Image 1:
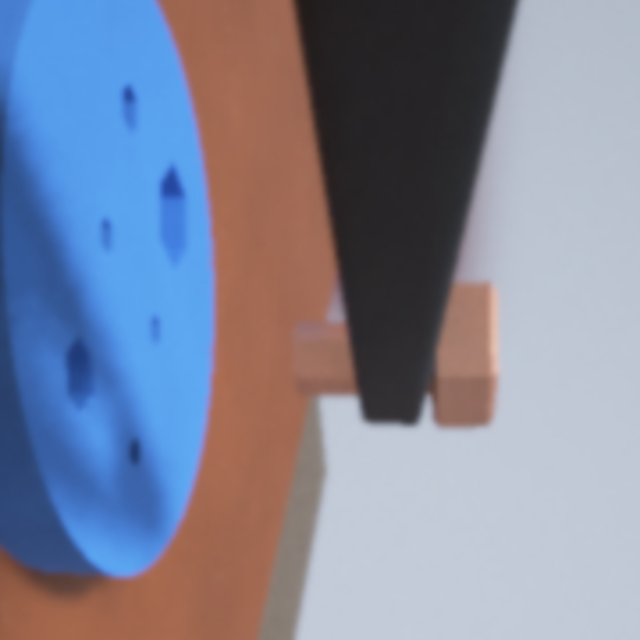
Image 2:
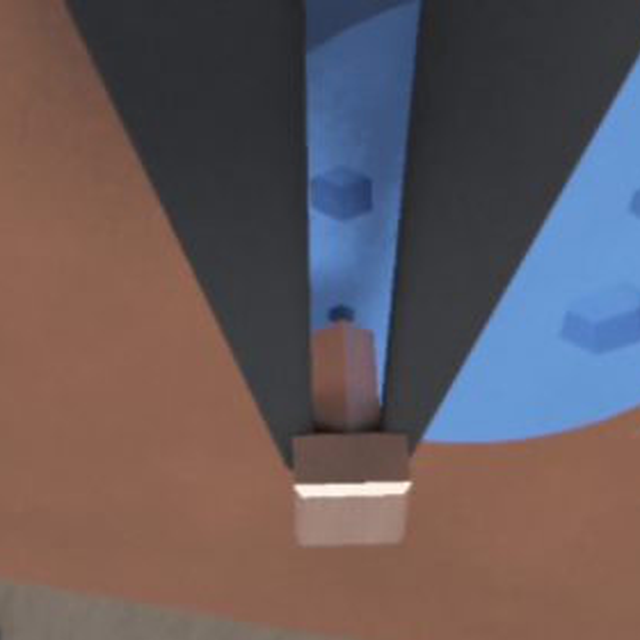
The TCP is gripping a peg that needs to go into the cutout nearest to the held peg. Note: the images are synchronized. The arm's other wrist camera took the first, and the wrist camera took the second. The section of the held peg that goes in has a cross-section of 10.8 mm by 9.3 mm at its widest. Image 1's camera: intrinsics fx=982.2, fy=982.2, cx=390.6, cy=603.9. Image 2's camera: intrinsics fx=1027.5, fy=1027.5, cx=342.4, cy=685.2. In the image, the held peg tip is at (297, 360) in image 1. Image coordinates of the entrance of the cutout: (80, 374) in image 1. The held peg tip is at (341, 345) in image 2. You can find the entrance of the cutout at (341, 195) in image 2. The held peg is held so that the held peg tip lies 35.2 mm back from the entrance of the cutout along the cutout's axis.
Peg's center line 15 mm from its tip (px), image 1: (398, 358)
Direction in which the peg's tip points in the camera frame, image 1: [-1.00, 0.00, 0.05]
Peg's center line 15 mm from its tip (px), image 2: (346, 432)
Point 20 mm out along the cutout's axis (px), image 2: (339, 292)
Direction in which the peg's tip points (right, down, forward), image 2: [-0.05, -0.93, 0.36]
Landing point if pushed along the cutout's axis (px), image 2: (345, 164)
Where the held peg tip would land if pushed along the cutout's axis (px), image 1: (66, 350)

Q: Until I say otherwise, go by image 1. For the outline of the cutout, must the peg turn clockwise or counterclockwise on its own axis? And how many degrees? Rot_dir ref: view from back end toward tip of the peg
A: 1° counterclockwise

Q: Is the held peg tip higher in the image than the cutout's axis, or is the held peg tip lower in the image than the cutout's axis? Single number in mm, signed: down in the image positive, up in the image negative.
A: -4

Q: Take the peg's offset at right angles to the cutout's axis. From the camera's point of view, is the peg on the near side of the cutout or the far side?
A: The near side.

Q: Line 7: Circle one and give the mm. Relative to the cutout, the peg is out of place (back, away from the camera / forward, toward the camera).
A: Forward, toward the camera, 5 mm

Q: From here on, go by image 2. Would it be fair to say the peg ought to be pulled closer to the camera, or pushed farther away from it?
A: pushed

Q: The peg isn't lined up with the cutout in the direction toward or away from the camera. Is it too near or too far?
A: Too near
